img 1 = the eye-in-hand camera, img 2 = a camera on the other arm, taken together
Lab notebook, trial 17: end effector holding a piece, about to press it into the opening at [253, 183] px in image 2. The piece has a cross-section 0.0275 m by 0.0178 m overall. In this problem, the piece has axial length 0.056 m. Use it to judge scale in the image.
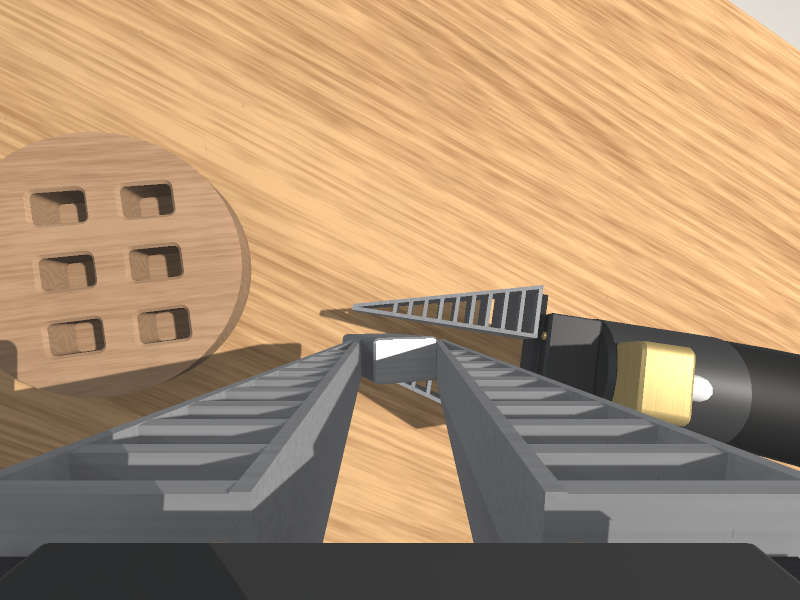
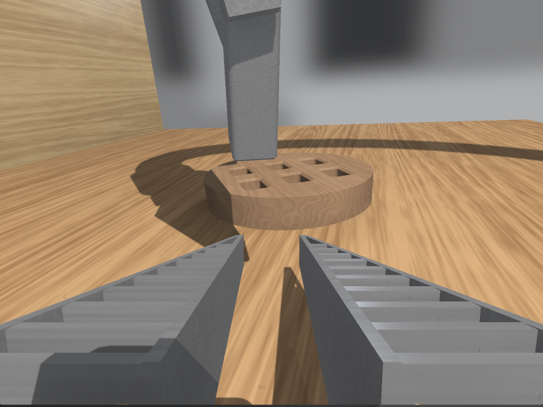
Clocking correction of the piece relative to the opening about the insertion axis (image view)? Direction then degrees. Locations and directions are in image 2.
CCW 8 deg
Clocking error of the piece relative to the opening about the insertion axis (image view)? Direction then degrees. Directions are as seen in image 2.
CW 8 deg
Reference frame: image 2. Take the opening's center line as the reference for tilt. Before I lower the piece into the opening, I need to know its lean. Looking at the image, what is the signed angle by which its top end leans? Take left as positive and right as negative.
-3°
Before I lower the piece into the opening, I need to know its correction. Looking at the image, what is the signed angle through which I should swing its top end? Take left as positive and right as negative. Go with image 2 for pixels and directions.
3°
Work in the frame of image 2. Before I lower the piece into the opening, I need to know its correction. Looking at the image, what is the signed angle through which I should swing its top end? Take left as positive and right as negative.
3°
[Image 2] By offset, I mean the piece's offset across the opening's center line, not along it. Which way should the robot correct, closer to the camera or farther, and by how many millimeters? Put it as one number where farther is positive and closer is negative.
+125.1 mm
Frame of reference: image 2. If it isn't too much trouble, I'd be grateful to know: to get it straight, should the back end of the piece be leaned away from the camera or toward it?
Away
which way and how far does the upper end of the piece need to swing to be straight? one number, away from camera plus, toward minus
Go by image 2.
+11°
